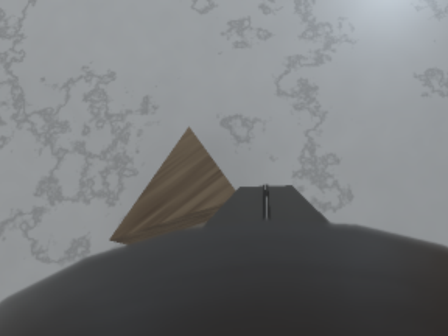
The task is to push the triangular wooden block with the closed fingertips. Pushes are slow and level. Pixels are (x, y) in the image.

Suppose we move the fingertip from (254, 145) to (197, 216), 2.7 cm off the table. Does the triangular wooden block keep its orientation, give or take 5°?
No
